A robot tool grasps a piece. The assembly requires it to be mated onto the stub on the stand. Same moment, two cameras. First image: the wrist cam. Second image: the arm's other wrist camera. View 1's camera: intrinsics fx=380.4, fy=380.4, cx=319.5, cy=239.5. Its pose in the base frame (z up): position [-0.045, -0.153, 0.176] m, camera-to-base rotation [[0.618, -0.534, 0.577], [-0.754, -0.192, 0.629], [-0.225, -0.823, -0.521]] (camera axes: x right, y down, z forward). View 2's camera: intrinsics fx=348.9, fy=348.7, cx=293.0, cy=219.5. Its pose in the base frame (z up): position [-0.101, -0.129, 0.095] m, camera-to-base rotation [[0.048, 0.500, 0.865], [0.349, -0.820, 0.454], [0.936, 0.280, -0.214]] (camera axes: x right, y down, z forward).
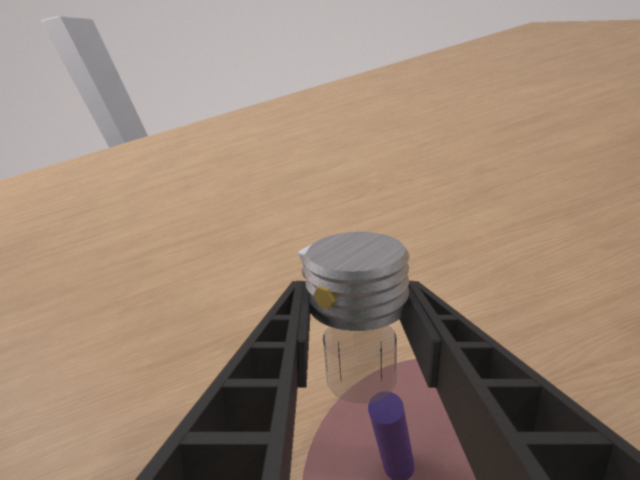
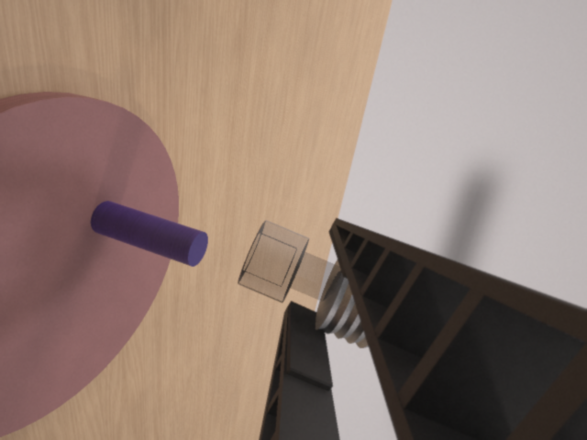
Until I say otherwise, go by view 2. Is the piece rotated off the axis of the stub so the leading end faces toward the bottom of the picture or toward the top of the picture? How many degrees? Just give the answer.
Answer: up, 4 deg
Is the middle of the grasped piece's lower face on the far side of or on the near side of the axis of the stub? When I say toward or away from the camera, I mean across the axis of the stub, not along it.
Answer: near side
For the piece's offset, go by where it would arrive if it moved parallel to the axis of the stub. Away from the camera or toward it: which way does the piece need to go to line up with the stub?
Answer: away
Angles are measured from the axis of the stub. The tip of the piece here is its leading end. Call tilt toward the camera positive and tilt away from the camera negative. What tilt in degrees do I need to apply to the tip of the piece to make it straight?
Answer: -13°
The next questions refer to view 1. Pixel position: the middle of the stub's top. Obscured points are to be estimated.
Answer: (385, 407)
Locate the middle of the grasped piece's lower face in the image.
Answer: (361, 376)
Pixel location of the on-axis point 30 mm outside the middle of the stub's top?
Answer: (374, 358)
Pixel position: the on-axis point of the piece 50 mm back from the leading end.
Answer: (355, 257)
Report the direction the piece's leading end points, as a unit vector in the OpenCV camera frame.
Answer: [0.08, 0.92, 0.37]
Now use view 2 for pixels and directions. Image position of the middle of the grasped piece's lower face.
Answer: (252, 251)
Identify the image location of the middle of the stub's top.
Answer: (198, 249)
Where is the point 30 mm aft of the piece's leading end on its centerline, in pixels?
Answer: (324, 282)
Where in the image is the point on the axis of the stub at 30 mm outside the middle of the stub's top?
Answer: (267, 272)
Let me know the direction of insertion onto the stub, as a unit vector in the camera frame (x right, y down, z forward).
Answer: [-0.94, -0.28, 0.21]
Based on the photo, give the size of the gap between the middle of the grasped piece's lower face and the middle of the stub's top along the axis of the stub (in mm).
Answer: 22.5 mm
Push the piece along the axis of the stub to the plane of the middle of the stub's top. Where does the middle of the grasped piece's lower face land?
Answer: (200, 234)
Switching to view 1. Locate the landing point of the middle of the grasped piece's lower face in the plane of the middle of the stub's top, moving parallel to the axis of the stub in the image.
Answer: (370, 411)
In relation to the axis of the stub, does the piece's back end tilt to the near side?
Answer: no
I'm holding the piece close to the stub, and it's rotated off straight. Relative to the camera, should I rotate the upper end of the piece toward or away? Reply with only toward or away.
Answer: toward
